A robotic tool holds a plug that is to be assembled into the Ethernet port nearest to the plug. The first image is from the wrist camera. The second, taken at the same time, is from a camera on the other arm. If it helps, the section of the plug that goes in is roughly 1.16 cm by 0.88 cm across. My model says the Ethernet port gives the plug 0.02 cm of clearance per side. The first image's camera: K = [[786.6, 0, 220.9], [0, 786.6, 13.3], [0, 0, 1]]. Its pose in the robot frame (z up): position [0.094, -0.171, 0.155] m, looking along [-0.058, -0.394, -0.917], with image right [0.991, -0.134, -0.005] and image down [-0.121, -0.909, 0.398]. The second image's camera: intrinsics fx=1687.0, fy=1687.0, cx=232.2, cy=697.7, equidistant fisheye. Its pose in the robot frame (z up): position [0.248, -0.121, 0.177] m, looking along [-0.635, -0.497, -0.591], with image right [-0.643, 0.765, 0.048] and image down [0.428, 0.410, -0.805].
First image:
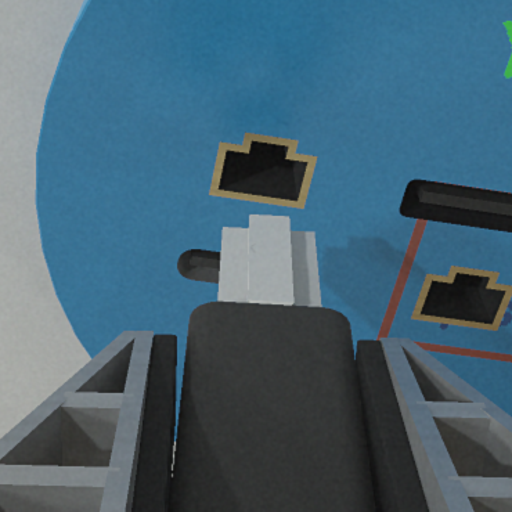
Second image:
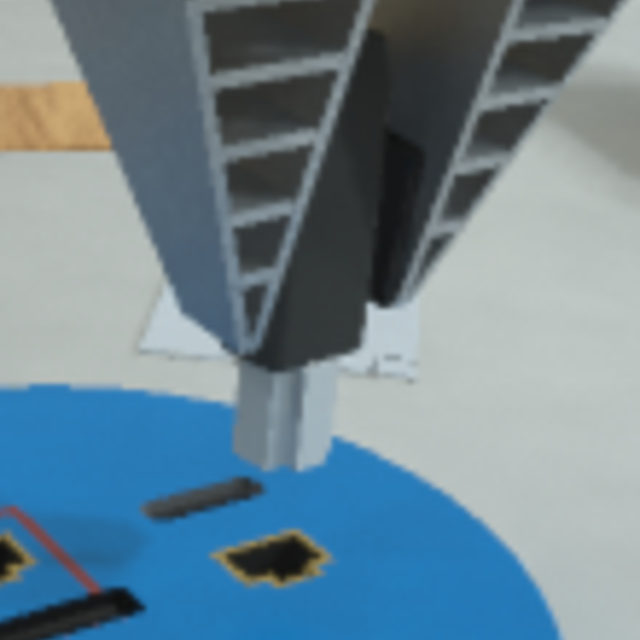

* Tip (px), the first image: (267, 248)
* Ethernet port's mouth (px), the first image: (262, 175)
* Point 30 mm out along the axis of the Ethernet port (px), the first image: (274, 332)
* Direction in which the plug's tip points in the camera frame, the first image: [0.05, -0.41, 0.91]
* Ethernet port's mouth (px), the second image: (272, 557)
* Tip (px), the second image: (281, 452)
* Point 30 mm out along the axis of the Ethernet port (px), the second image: (286, 356)
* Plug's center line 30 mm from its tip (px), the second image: (302, 236)
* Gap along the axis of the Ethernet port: 16.1 mm
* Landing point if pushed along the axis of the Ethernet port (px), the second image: (274, 557)
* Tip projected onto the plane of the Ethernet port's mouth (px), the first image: (261, 175)
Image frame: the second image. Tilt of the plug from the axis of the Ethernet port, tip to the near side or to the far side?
Near side
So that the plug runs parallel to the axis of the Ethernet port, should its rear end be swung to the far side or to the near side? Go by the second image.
Near side
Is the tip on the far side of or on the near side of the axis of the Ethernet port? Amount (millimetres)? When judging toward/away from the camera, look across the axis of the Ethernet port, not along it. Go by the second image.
0.0 mm
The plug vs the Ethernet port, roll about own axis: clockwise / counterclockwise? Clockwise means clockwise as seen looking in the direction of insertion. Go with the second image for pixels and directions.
Counterclockwise
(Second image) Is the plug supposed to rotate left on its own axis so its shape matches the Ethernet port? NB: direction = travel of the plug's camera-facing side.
Yes
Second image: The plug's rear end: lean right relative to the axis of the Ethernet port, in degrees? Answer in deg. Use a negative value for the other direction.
1
